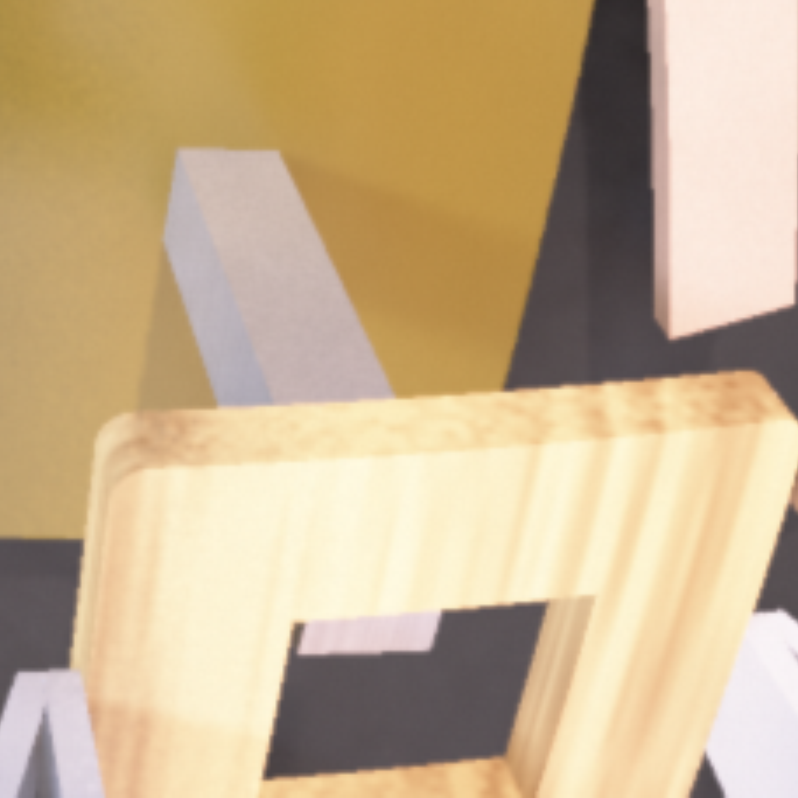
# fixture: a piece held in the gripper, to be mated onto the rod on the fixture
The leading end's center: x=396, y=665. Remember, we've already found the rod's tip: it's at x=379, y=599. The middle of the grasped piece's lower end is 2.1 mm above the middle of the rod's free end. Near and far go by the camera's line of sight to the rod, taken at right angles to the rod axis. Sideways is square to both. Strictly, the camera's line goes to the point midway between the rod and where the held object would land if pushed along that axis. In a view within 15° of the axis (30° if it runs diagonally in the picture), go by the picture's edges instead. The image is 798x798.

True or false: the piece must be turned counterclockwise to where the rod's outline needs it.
False
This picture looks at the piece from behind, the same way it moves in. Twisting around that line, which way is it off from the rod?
Counterclockwise.
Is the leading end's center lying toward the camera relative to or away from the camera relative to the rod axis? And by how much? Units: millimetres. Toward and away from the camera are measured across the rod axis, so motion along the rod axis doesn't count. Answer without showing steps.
away, 4 mm
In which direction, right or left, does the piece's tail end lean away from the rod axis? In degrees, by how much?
right, 1 degree
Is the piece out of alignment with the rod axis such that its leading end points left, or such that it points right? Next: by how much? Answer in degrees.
left, 1 degree
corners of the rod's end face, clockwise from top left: x=326, y=545, x=462, y=542, x=429, y=649, x=297, y=654
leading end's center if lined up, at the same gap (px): x=387, y=621
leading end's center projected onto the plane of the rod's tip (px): x=388, y=644
